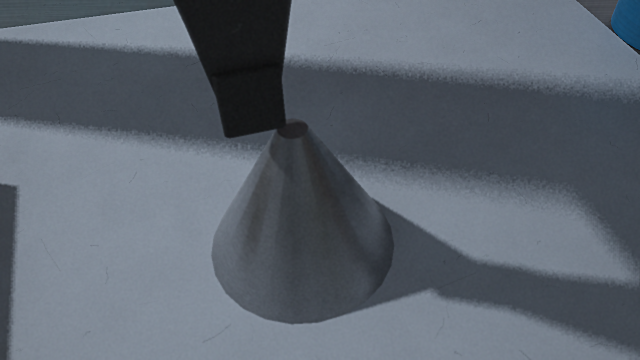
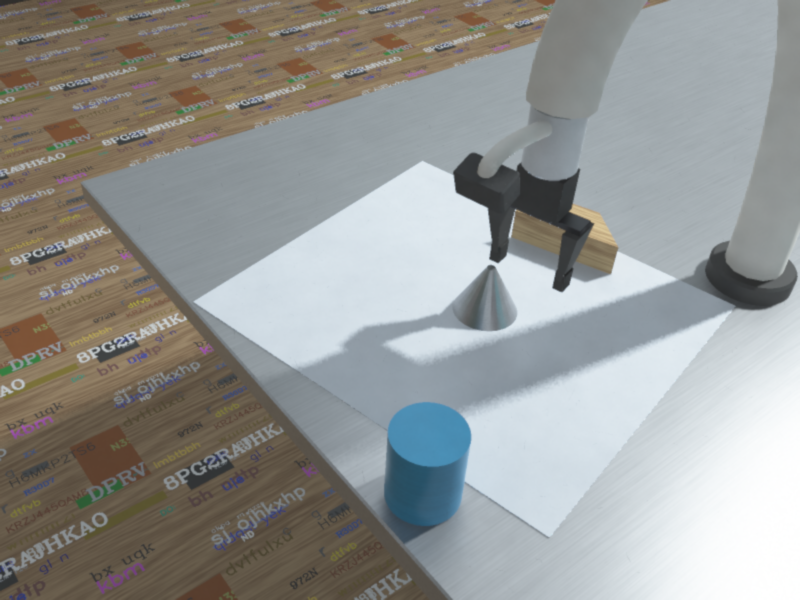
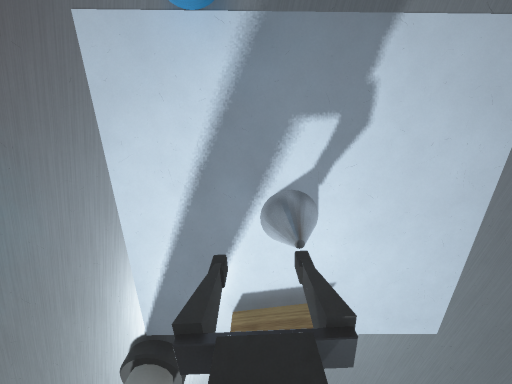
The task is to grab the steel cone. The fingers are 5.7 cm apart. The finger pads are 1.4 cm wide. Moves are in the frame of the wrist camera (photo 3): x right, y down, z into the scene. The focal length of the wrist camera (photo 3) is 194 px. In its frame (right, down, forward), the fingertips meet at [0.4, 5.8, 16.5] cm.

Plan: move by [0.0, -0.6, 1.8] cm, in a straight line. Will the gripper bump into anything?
Yes

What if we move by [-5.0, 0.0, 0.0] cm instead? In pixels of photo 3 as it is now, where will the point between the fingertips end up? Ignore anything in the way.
[202, 260]

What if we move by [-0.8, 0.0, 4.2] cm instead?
[252, 246]

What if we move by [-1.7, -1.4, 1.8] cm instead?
[242, 239]

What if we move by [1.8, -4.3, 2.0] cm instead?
[279, 207]

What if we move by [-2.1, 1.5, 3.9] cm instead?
[240, 262]

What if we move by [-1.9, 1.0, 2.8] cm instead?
[241, 261]
